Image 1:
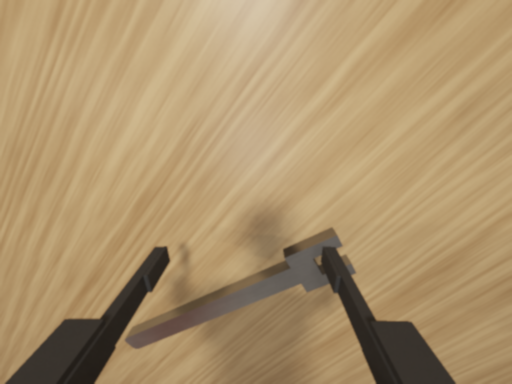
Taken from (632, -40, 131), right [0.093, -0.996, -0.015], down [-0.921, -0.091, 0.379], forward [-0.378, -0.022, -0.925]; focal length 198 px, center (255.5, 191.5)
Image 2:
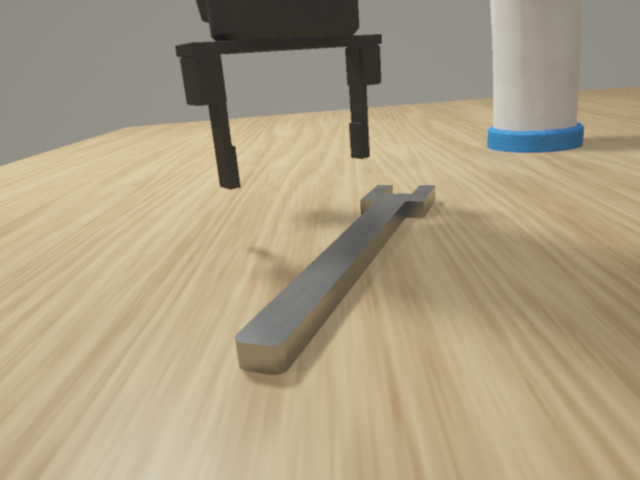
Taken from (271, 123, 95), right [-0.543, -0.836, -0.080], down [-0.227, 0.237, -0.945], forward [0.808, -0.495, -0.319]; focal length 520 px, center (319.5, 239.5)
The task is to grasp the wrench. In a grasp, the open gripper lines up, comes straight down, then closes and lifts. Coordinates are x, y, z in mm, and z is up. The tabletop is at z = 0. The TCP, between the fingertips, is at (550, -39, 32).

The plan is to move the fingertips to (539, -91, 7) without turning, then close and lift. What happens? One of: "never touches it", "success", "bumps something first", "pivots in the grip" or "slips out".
pivots in the grip

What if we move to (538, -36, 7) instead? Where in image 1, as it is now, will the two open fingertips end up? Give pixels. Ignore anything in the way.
(180, 244) and (304, 244)
